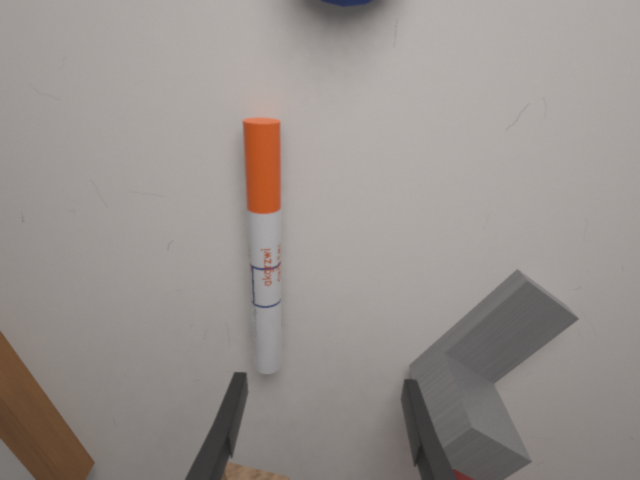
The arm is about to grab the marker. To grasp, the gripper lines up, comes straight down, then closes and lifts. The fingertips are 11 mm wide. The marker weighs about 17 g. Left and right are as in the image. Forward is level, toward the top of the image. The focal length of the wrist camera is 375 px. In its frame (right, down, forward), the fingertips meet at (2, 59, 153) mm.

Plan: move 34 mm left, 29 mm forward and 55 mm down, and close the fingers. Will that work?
Yes.

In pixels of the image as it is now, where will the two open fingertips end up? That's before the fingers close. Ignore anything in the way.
(196, 254) and (320, 259)

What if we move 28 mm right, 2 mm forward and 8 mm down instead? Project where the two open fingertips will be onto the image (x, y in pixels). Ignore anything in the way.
(316, 364) and (466, 370)

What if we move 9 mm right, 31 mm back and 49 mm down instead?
(285, 354) and (397, 358)

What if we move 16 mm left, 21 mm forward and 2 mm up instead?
(199, 345) and (366, 352)

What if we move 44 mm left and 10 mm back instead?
(145, 398) and (294, 404)

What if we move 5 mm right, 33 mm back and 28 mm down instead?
(274, 386) and (396, 391)

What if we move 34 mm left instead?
(166, 380) and (319, 387)

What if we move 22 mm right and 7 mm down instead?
(301, 371) and (450, 377)

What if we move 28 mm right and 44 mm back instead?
(317, 453) and (454, 459)
